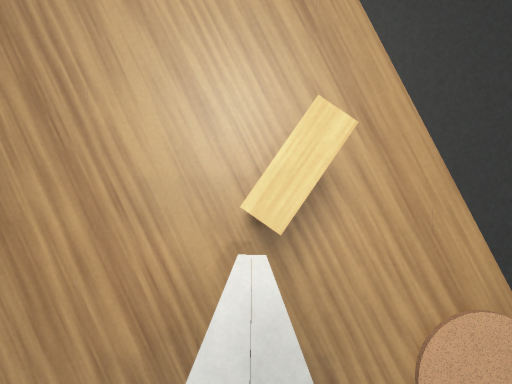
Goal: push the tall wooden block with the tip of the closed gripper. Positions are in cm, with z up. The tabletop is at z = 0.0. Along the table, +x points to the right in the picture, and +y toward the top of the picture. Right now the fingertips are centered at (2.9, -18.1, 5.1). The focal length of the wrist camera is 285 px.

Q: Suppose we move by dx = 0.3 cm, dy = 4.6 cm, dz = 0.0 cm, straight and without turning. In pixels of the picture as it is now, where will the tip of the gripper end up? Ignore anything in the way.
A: (258, 169)

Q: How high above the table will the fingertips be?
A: 5.1 cm

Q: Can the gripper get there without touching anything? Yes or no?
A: No

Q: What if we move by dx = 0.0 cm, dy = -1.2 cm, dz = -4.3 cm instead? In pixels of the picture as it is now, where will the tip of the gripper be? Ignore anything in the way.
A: (252, 271)

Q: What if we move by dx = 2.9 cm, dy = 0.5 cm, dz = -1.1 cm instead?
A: (307, 250)

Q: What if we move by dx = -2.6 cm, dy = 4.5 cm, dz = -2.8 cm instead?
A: (208, 177)

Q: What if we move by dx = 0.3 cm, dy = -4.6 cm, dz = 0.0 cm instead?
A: (257, 363)
